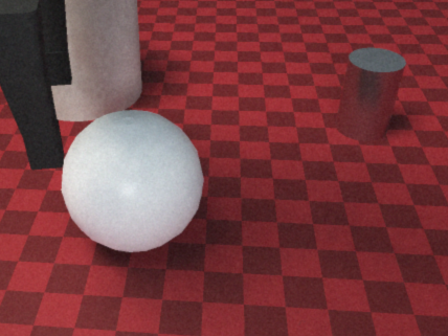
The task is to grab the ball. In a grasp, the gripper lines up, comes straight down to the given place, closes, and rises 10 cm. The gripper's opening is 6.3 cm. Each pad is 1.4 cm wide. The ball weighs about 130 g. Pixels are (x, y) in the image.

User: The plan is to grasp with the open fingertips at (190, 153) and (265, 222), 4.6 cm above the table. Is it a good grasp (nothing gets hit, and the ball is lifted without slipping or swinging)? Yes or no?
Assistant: No
